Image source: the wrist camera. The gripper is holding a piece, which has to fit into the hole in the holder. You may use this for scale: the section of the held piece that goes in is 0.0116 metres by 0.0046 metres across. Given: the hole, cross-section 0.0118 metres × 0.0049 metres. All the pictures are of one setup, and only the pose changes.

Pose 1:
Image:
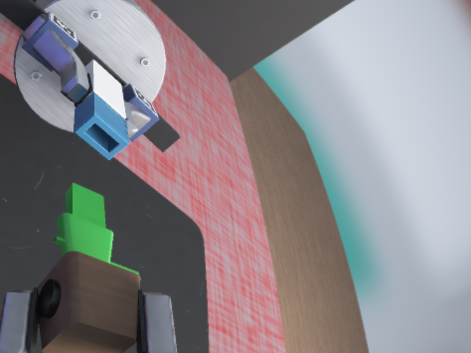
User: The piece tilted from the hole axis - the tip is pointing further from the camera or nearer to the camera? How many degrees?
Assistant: 1° nearer
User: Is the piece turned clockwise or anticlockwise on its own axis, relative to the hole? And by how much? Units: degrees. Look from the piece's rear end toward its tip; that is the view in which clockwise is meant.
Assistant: 14° anticlockwise
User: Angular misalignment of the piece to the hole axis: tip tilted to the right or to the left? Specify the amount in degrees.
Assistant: 1° left
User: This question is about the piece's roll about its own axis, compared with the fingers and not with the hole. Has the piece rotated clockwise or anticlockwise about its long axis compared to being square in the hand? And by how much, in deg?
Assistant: 30° clockwise

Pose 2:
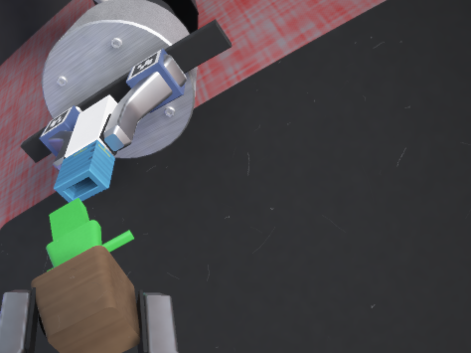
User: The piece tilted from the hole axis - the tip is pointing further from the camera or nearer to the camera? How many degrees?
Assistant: 17° further
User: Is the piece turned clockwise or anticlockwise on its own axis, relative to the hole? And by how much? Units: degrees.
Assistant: 11° clockwise
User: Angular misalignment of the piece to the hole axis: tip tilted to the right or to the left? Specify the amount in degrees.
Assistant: 16° left
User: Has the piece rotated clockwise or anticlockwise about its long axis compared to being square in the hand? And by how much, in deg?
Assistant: 30° anticlockwise

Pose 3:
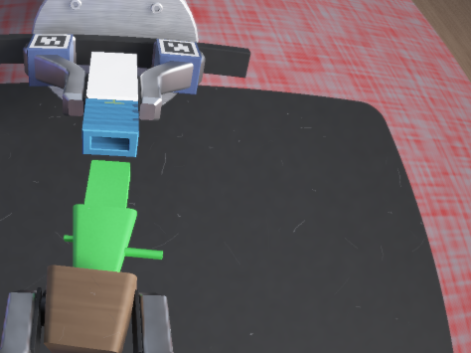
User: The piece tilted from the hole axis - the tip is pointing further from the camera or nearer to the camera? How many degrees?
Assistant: 11° nearer
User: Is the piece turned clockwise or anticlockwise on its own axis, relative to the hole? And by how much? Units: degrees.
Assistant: 4° anticlockwise
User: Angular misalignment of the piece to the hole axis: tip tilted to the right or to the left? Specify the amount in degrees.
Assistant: 4° right
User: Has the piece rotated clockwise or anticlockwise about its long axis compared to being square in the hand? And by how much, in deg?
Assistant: 6° anticlockwise

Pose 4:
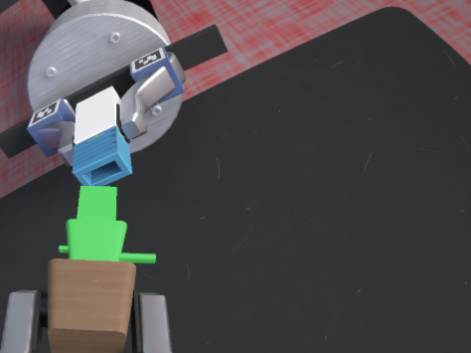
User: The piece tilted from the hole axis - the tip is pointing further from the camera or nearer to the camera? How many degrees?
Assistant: 2° nearer
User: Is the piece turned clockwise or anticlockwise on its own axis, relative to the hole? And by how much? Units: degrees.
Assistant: 30° clockwise
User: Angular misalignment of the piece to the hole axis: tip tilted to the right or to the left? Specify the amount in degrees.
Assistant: 3° right
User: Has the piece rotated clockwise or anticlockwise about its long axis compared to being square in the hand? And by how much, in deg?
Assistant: 2° anticlockwise

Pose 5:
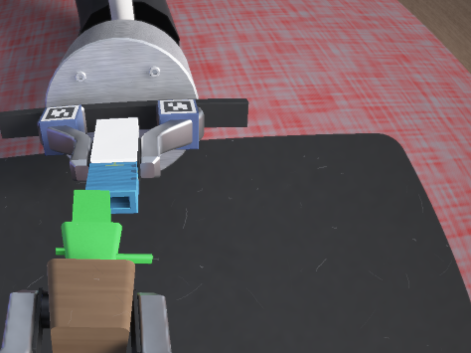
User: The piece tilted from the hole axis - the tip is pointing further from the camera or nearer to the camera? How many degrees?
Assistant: 1° further
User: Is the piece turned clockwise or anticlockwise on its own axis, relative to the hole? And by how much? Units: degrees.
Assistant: 8° clockwise
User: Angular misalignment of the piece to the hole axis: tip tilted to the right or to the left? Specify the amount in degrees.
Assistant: 5° left
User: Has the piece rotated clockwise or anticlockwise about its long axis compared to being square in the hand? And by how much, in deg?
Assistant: 0°

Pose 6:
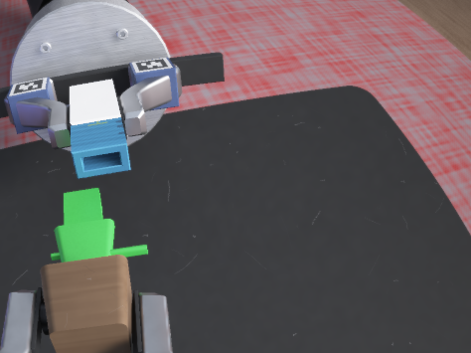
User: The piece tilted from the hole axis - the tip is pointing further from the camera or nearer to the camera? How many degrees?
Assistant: 1° nearer
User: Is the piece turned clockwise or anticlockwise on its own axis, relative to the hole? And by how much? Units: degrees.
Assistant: 1° clockwise
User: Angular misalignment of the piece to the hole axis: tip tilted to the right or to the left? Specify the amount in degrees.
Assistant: 1° left
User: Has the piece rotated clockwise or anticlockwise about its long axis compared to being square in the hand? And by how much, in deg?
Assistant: 10° anticlockwise

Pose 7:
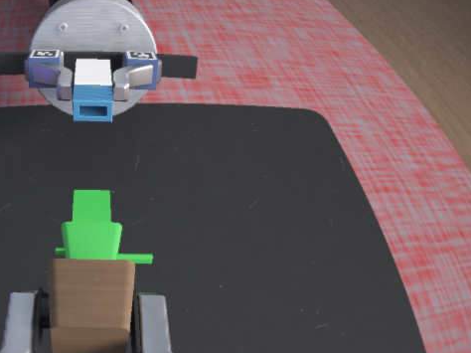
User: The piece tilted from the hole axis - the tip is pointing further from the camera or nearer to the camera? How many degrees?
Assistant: 0°
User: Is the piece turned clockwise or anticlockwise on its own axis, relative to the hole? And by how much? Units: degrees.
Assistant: 0°
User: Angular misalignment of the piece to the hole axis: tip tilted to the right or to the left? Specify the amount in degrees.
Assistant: 0°
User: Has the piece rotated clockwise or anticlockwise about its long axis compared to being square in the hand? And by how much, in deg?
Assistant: 0°
